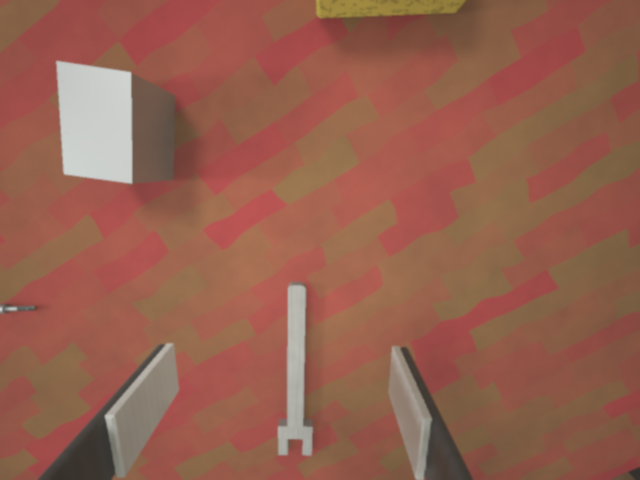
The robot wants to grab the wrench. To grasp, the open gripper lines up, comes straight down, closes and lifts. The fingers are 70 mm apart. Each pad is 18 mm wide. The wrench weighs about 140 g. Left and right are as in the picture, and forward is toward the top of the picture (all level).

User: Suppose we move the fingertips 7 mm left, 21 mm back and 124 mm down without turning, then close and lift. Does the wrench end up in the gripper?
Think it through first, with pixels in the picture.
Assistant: Open fingertips: [247, 282] and [340, 284]
Their height above the table: 4 mm
Way in: clear.
The fingers overlap it by 4 mm from their tips.
Width at the pads: 12 mm
Once gripped, the pads press on it head-on.
Weight: about 140 g
Center of mass: [296, 381], 83 mm horizontally from the middle of where it's gripped
The pads can hold that.
Answer: Yes.

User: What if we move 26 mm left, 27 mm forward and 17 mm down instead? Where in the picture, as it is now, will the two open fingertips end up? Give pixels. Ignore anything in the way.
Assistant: [119, 270] and [313, 273]

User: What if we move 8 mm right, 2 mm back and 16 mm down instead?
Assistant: [219, 343] and [401, 346]

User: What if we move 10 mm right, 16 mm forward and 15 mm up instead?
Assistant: [180, 350] and [444, 353]

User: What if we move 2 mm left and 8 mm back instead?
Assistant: [173, 386] and [382, 388]

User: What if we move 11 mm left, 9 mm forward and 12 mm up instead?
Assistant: [113, 365] and [361, 368]

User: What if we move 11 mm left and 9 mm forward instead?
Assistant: [140, 343] and [358, 345]

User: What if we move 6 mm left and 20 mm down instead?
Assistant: [186, 333] and [363, 335]

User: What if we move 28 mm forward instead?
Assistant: [166, 288] and [395, 291]
